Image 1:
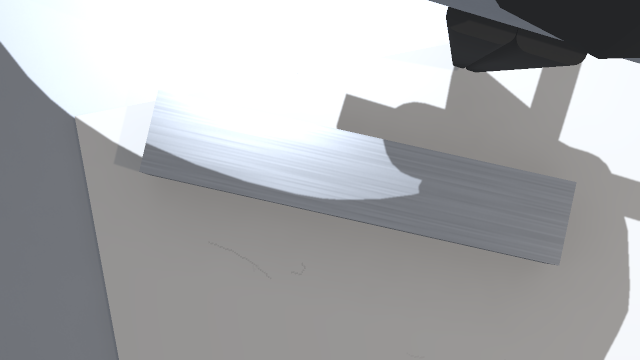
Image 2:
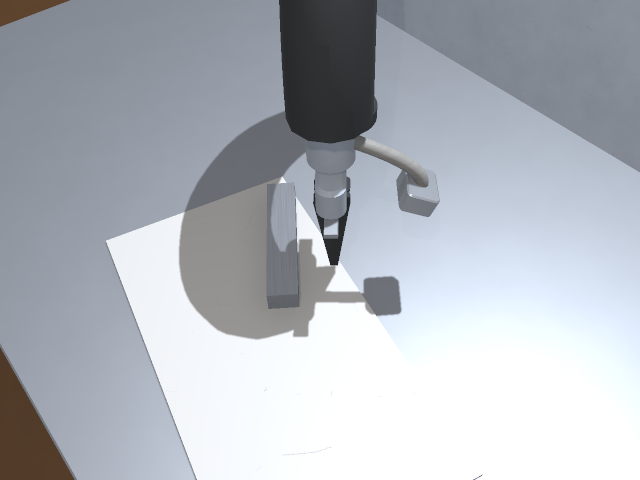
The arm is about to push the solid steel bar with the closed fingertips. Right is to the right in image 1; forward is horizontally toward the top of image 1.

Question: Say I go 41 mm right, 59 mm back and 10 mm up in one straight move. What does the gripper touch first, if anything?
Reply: The solid steel bar
